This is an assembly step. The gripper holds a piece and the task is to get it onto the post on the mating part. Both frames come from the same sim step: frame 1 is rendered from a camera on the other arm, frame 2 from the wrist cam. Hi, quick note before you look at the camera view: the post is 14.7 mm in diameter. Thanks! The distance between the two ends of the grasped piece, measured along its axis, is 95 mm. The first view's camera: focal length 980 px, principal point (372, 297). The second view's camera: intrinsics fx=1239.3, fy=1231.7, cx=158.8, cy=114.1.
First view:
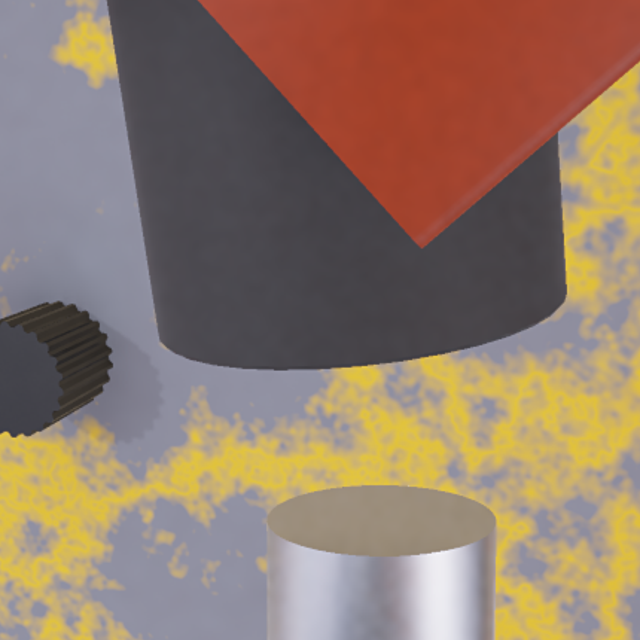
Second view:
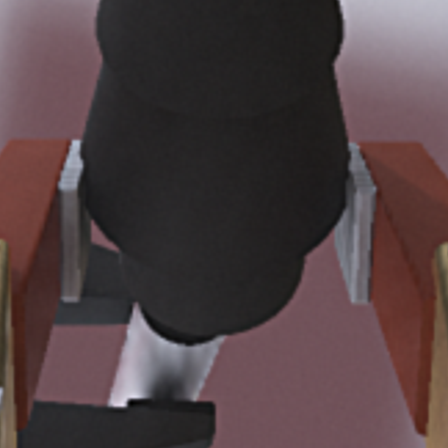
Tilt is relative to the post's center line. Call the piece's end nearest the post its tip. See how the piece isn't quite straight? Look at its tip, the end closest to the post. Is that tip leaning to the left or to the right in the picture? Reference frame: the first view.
Right

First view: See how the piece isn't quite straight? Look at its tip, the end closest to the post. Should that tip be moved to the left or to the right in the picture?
Left

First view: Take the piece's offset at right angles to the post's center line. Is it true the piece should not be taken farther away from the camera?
Yes

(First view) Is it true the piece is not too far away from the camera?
No

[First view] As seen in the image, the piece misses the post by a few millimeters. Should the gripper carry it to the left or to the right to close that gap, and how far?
To the right, 1.3 mm

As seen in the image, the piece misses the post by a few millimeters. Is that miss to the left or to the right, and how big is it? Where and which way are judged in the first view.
To the left, 1.3 mm

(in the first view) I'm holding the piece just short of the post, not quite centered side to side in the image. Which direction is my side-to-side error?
Leftward.

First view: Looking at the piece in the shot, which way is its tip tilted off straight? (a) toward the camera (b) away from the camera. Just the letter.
b
